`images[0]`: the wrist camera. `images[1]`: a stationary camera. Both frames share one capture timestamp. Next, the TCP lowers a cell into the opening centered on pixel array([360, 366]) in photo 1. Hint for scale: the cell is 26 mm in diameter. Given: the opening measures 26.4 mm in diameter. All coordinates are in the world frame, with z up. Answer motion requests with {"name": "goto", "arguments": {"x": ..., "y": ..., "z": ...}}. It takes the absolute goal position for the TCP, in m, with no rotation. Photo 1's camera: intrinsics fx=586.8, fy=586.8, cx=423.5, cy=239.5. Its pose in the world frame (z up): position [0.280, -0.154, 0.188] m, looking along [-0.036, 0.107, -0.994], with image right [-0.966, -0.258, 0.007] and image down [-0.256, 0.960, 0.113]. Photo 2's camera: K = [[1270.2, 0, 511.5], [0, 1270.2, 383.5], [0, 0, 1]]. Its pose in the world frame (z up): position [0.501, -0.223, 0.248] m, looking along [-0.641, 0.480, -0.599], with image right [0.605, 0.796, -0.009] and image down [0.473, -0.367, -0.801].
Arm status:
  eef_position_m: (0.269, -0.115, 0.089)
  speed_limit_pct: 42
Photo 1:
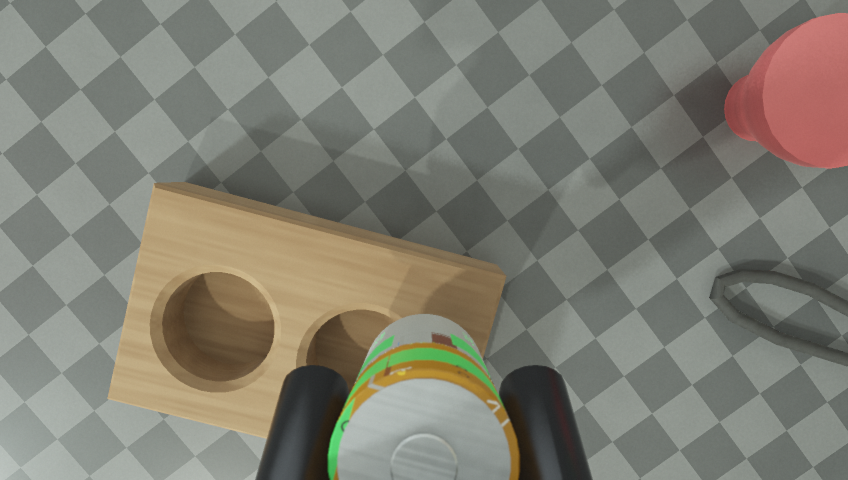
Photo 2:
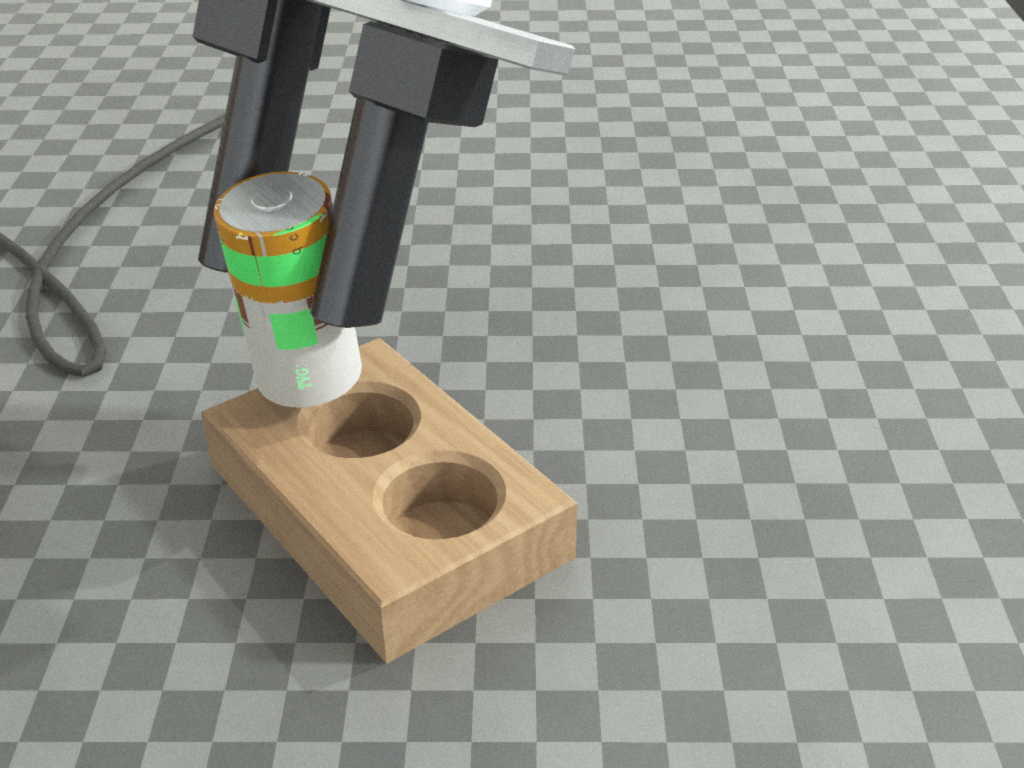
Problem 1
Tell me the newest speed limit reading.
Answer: 42%
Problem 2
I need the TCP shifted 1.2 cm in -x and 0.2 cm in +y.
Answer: {"name": "goto", "arguments": {"x": 0.257, "y": -0.113, "z": 0.089}}
